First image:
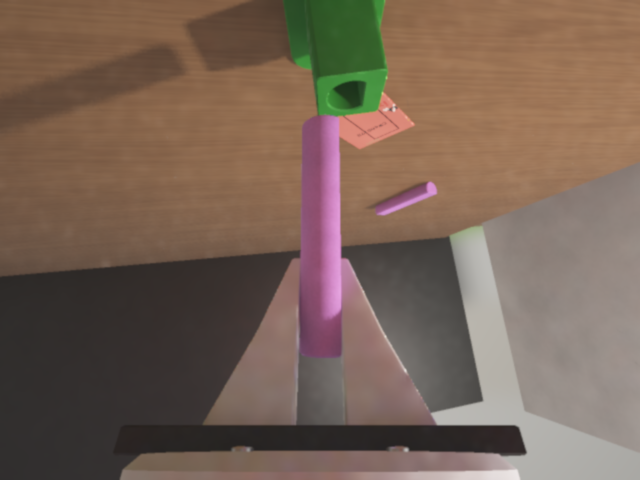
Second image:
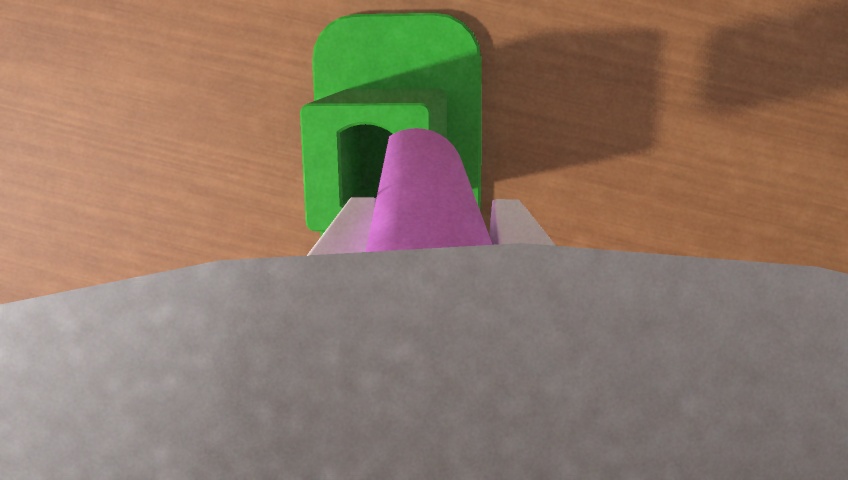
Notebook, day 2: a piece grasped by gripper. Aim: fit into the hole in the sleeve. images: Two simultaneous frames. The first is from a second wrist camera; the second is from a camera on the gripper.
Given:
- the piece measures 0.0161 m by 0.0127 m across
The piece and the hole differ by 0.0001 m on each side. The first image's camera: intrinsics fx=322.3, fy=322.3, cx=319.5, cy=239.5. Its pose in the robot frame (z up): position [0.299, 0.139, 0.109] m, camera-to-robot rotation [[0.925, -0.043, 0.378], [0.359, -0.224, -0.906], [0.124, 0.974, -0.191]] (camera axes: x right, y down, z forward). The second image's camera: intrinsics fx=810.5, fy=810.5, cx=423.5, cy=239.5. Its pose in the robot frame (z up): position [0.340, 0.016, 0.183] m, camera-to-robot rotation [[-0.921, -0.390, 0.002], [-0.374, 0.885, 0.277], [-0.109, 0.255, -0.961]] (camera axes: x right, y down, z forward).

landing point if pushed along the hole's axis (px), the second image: (422, 165)
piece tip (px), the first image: (324, 126)
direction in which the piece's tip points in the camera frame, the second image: [-0.01, -0.26, 0.97]
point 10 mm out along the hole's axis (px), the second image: (355, 179)
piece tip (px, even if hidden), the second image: (416, 175)
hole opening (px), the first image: (350, 97)
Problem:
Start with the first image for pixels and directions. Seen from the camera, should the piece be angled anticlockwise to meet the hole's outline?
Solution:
Yes
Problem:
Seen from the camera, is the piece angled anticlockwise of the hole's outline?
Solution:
No
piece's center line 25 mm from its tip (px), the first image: (325, 193)
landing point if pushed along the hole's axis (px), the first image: (321, 102)
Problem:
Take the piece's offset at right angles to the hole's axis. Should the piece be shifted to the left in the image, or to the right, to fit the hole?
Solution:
It should be shifted to the right.
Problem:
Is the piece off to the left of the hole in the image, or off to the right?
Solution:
It's off to the left.
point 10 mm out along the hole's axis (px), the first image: (354, 122)
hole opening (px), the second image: (366, 169)
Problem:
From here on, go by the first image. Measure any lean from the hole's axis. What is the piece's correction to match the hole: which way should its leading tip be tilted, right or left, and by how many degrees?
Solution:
Left, 7.1 degrees
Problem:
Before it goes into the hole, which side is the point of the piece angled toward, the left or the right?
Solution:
It's angled toward the right.
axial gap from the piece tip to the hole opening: 9.7 mm
